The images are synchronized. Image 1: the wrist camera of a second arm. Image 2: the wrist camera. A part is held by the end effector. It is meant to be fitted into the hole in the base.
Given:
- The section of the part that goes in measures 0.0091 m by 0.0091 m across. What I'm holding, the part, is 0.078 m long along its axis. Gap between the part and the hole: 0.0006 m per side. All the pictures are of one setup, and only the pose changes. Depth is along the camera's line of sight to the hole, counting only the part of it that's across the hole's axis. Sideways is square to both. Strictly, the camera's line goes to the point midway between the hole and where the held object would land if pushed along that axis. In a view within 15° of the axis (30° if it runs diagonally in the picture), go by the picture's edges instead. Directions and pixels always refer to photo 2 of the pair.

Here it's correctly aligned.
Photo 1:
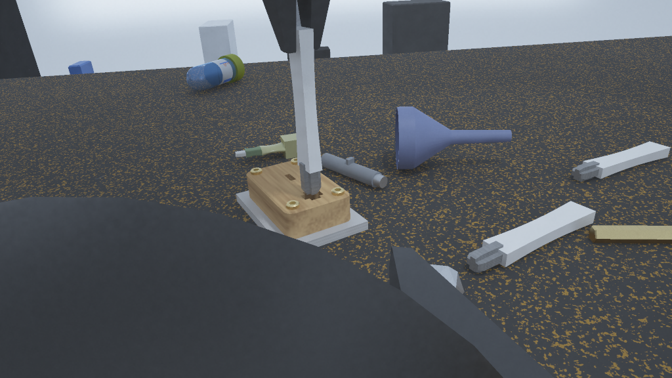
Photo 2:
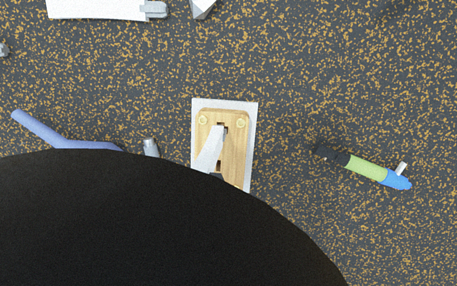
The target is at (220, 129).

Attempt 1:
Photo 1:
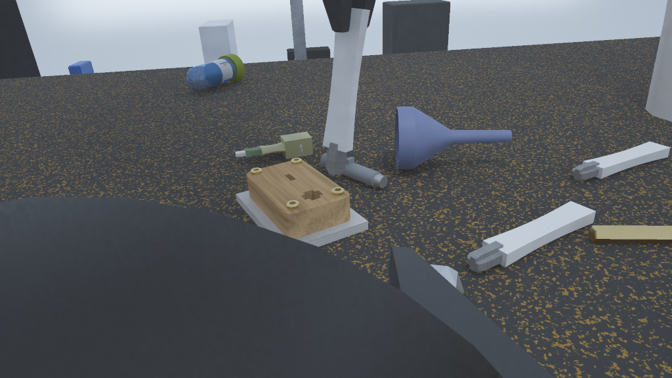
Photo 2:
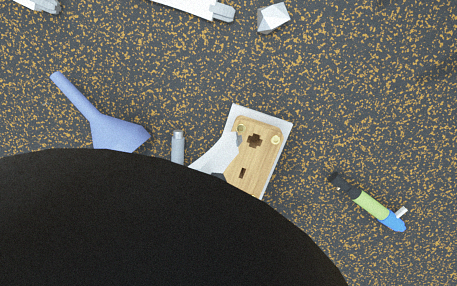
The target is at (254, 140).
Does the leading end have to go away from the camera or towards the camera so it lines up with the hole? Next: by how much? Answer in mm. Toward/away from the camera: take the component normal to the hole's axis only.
away, 4.6 mm

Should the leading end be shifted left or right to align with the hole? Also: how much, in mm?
right, 12.5 mm

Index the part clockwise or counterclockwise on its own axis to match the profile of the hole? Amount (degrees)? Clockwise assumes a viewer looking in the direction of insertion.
clockwise, 27°

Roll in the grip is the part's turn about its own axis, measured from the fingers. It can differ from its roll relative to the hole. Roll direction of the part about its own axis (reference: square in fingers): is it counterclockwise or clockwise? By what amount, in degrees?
counterclockwise, 13°

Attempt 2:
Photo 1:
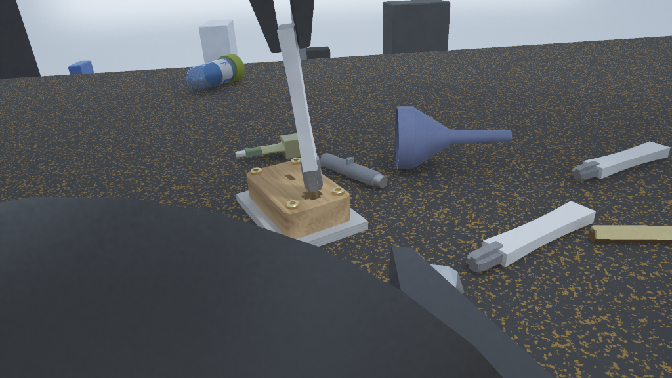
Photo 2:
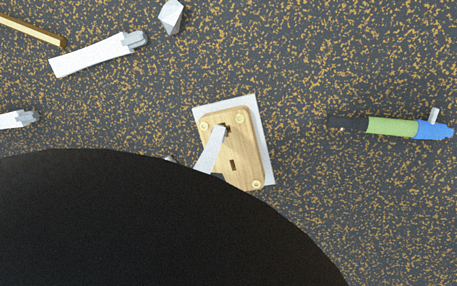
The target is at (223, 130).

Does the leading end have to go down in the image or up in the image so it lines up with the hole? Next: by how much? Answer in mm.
down, 1.0 mm

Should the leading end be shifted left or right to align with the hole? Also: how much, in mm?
right, 1.4 mm

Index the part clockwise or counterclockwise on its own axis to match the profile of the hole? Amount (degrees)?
counterclockwise, 28°

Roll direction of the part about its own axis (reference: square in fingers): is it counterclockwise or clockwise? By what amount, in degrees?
clockwise, 10°

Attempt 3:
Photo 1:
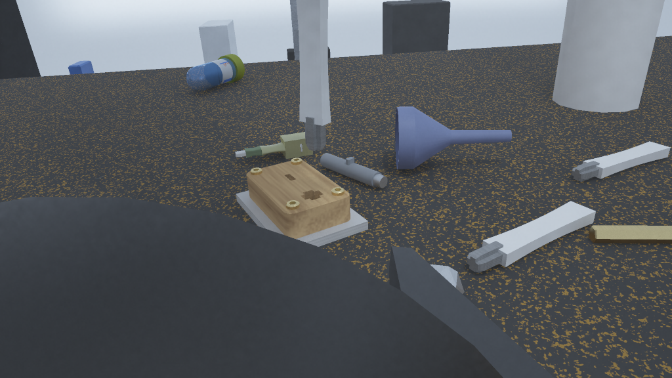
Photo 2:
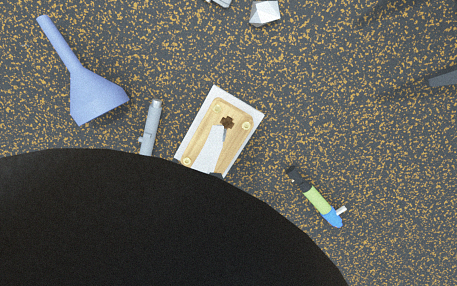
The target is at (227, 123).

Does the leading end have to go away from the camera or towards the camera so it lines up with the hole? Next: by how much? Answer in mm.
away, 1.1 mm

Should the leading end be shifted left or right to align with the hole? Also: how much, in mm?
right, 3.9 mm

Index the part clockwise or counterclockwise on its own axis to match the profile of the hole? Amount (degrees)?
clockwise, 27°

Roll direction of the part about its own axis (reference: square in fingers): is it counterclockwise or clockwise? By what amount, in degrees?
0°
